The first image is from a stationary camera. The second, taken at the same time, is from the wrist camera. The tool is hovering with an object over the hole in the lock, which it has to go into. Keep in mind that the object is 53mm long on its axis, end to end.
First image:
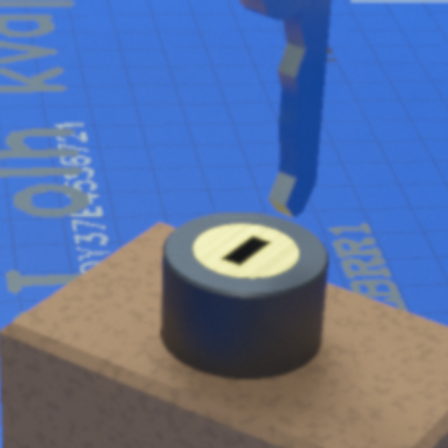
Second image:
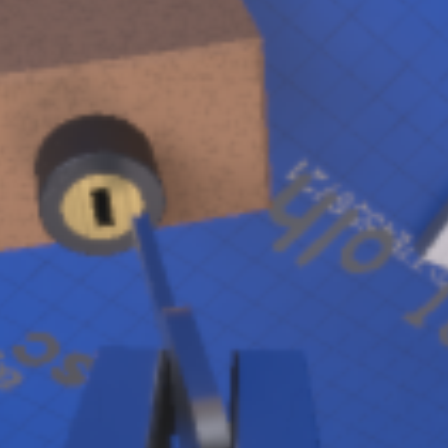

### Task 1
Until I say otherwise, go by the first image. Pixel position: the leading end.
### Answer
[290, 211]

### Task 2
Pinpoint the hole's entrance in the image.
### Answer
[246, 250]

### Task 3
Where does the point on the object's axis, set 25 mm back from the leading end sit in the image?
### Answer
[304, 26]

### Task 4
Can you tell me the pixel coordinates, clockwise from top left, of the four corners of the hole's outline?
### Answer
[218, 259], [252, 234], [273, 242], [240, 267]

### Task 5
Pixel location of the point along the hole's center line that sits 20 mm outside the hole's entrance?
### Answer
[254, 105]

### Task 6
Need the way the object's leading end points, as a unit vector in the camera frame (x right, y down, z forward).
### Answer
[-0.07, 0.76, 0.64]

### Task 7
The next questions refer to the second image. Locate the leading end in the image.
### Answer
[138, 220]

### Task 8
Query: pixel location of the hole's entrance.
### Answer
[102, 207]

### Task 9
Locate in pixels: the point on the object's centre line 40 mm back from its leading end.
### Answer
[193, 410]

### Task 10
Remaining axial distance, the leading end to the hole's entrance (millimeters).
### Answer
6.9 mm

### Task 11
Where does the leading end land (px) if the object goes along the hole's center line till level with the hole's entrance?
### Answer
[132, 196]

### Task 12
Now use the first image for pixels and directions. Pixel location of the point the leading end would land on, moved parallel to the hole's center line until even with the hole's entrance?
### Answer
[287, 259]

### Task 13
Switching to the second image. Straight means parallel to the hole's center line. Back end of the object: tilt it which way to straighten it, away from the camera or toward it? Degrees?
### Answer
Toward the camera, 4°

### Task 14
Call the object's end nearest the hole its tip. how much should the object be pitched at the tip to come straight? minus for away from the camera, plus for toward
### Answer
-4°

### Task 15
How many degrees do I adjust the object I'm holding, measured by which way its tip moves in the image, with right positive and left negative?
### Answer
2°

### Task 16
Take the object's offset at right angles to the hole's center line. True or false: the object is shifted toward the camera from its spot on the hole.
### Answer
True

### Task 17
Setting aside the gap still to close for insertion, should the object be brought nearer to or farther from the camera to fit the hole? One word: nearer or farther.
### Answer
farther

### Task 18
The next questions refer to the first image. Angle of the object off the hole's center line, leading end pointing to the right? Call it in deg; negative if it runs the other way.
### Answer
0

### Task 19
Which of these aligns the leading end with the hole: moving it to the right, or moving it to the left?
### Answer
Left
